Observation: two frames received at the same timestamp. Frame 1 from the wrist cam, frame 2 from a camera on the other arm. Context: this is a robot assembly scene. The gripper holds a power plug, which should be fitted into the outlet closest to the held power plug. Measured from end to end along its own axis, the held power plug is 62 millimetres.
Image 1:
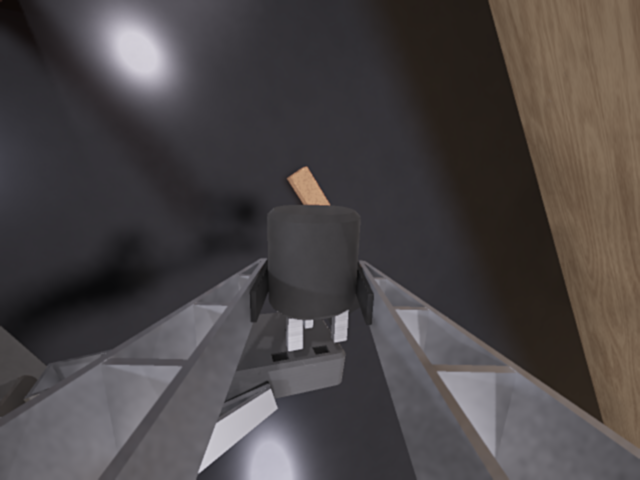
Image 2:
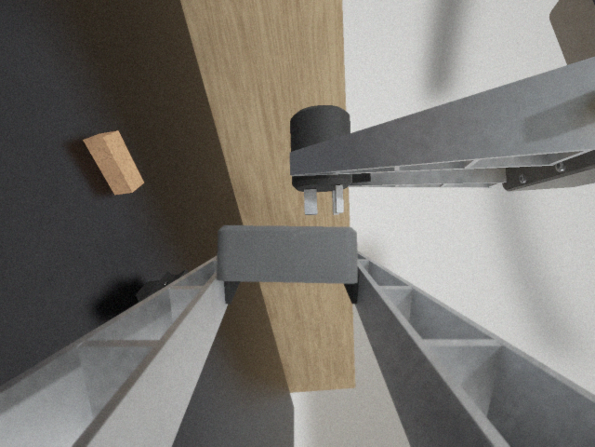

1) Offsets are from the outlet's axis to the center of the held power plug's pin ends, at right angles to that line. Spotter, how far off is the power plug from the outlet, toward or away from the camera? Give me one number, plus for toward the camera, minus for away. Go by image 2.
-4.4 mm
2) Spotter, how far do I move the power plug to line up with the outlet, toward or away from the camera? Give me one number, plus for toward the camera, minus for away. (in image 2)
+4.4 mm
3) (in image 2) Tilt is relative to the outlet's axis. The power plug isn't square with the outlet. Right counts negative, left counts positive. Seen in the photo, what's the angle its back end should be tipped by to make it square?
-2°
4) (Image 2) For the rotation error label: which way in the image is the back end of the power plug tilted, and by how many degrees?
Left, 2°
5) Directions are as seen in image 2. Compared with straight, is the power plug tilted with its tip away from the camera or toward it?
It's tilted with its tip away from the camera.
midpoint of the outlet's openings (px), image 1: x=295, y=341
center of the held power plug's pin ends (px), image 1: x=311, y=332
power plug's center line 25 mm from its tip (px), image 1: x=312, y=286
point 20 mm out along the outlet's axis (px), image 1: x=299, y=308
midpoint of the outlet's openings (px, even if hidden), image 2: x=306, y=232
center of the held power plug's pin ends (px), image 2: x=322, y=214
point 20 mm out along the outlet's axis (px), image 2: x=307, y=201
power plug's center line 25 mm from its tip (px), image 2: x=321, y=175
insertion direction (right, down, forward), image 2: [-0.02, 1.00, -0.08]
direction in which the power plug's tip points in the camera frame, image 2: [0.03, 1.00, -0.02]
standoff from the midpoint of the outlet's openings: 12.0 mm
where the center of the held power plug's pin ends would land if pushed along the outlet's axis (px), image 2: x=322, y=233
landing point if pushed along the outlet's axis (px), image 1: x=308, y=352
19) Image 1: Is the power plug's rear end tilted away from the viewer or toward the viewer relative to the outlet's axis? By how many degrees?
1° away
